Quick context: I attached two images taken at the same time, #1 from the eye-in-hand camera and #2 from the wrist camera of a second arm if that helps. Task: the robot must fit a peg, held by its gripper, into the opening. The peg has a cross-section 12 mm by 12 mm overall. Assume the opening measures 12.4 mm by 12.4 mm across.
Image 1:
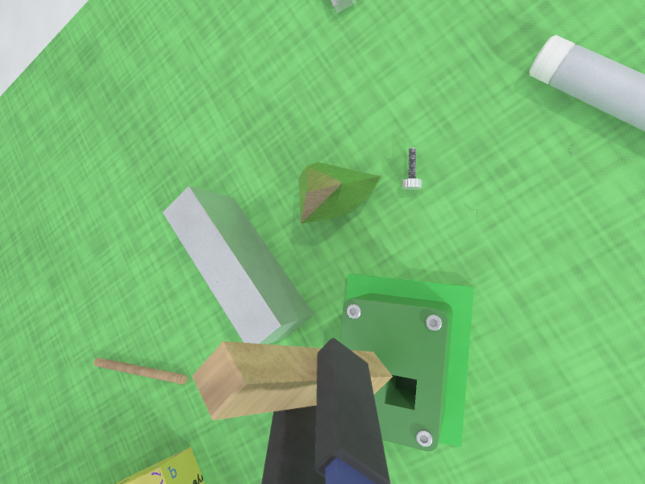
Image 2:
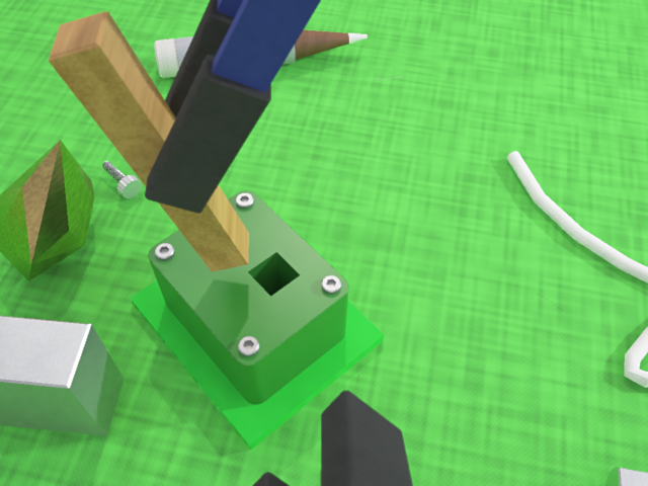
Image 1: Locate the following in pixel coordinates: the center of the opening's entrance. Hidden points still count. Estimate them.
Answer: (400, 391)
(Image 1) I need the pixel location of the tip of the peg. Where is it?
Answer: (373, 374)
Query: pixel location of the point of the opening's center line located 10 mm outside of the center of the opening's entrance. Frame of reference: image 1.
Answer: (396, 399)
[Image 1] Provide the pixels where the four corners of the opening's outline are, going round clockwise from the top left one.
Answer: (387, 373), (417, 379), (414, 410), (384, 403)
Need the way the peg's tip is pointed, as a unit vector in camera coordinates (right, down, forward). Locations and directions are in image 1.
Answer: [0.52, 0.25, 0.82]
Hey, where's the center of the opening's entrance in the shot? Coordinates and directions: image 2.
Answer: (273, 273)
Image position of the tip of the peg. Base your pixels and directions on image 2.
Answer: (231, 253)
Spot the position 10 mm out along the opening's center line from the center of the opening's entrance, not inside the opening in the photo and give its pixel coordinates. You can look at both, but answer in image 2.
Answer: (272, 256)
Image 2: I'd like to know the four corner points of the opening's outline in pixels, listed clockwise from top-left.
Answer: (247, 272), (276, 251), (300, 275), (270, 296)
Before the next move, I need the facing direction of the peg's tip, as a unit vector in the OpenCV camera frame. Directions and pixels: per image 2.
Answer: [0.28, 0.56, 0.78]
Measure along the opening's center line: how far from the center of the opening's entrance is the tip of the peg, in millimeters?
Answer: 11 mm
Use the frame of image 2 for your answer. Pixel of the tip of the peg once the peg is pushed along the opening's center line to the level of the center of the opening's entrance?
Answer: (235, 273)
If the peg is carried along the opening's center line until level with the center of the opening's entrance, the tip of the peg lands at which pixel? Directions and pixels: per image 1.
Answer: (379, 367)
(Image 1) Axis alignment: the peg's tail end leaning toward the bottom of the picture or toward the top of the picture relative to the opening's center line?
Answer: up
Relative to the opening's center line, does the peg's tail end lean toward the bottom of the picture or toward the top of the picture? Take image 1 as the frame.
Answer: up
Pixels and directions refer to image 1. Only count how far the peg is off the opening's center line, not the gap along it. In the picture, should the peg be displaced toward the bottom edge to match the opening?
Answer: Yes
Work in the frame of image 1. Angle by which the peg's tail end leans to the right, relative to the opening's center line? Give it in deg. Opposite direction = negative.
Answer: -11
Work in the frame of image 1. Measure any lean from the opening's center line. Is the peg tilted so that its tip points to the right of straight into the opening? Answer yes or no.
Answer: yes
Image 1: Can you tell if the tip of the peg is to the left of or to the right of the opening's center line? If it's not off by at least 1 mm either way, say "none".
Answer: left
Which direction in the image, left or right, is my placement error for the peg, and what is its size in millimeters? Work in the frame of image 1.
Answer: Left, 9 mm
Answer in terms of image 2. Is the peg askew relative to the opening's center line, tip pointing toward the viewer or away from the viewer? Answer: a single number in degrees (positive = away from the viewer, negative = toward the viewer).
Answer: -4
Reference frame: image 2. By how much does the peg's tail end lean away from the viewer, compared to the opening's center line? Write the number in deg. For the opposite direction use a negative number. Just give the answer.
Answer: 4
